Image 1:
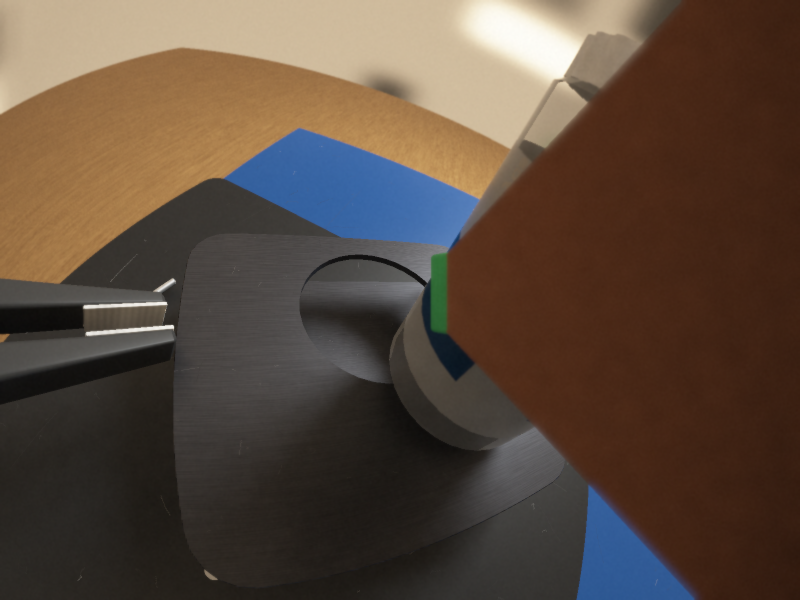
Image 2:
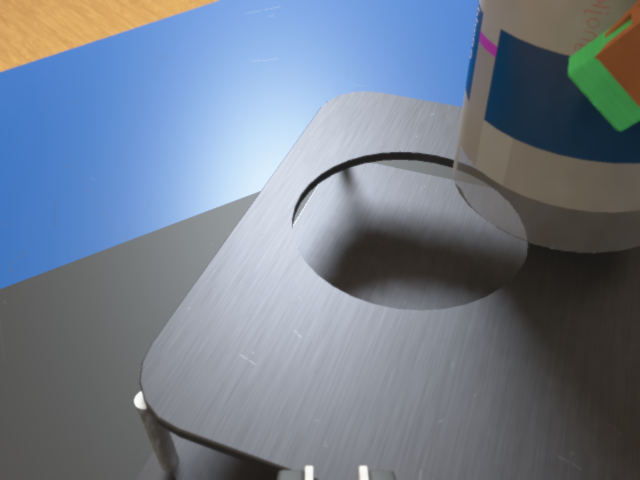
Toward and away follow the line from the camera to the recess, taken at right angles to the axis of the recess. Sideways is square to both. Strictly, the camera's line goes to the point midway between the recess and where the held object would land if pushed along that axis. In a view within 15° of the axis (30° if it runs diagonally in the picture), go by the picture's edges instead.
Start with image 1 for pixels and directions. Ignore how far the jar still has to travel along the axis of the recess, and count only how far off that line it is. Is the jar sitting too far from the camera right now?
No
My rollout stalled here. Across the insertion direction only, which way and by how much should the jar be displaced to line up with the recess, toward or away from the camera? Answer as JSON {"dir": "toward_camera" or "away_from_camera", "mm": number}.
{"dir": "away_from_camera", "mm": 9.0}
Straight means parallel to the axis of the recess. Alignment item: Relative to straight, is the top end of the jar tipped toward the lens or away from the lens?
The top end is tipped 2° away from the lens.
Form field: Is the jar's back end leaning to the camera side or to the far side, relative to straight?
The back end leans 2° to the far side.
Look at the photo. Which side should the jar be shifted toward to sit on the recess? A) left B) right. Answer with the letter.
A
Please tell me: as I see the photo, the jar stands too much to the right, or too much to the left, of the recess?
Too much to the right
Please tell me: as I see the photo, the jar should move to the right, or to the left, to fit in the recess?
To the left
